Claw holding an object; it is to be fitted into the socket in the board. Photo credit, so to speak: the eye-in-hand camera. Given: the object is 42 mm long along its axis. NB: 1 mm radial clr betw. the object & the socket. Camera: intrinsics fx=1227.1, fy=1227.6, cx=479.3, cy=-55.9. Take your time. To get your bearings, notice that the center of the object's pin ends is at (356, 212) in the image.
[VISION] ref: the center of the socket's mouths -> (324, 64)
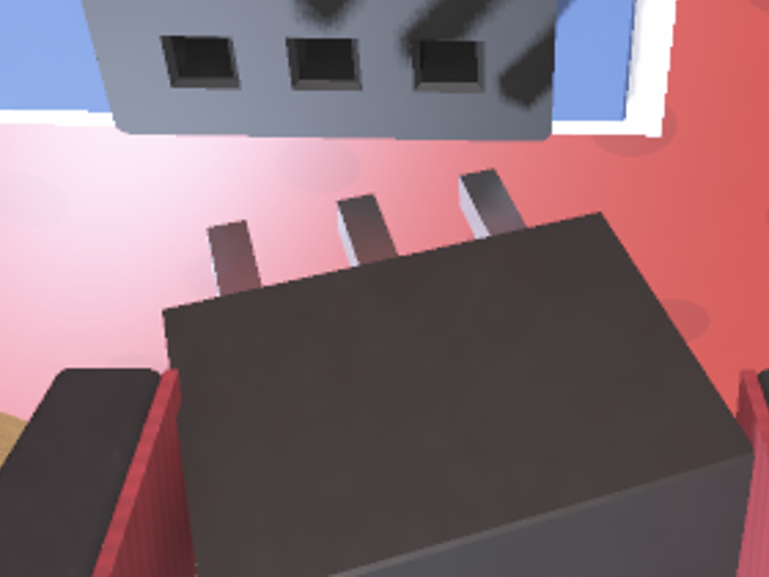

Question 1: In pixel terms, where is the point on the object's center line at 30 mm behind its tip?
(447, 459)
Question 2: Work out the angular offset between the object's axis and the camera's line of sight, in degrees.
40°
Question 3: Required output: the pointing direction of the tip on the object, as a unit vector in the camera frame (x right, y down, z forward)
[-0.31, -0.42, 0.85]
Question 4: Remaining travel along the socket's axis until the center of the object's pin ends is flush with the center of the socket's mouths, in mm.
10.3 mm
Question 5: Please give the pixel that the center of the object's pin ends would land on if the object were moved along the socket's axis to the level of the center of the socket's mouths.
(367, 132)
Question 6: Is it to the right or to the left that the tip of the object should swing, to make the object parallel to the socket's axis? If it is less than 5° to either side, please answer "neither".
right
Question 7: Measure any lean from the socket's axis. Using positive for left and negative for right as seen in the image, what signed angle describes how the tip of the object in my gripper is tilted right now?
18°
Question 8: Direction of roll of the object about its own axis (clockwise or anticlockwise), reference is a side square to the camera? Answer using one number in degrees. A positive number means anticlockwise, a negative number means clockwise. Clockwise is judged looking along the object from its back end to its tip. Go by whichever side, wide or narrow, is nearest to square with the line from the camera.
-13
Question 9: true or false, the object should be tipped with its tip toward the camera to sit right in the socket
true
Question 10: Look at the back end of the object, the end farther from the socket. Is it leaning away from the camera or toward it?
Toward it
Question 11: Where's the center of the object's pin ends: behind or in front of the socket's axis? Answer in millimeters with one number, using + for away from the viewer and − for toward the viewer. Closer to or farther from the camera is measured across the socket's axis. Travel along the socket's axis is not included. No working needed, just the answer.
8.4
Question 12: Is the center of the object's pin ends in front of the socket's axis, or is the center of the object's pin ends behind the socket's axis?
behind
